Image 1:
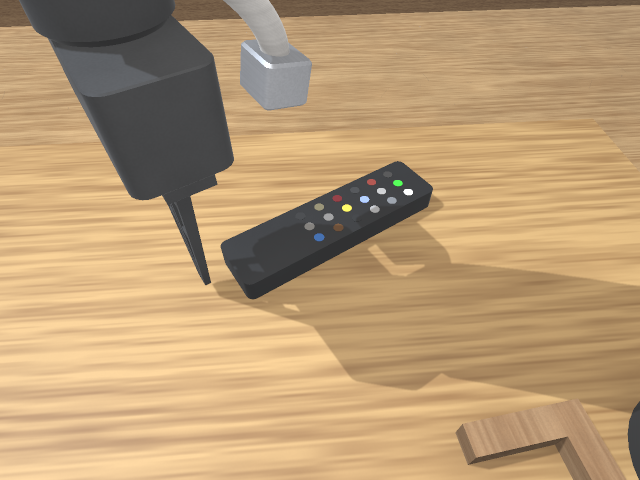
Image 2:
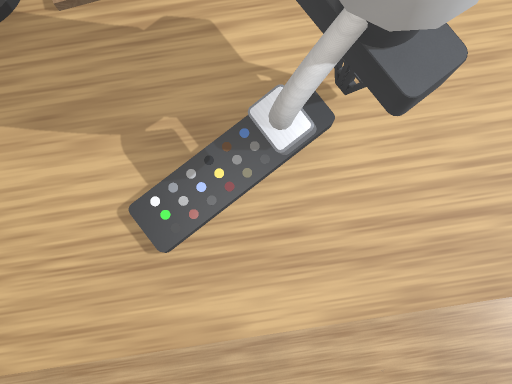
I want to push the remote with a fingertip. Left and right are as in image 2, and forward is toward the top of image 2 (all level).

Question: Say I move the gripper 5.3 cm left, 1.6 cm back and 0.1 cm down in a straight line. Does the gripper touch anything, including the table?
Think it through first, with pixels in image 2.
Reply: Path of the gripper's tip: (342, 87) to (269, 109)
Height above the table: 1.1 cm to 1.1 cm
After 1.8 cm, a finger hits the remote at (316, 92).
Answer: Yes.
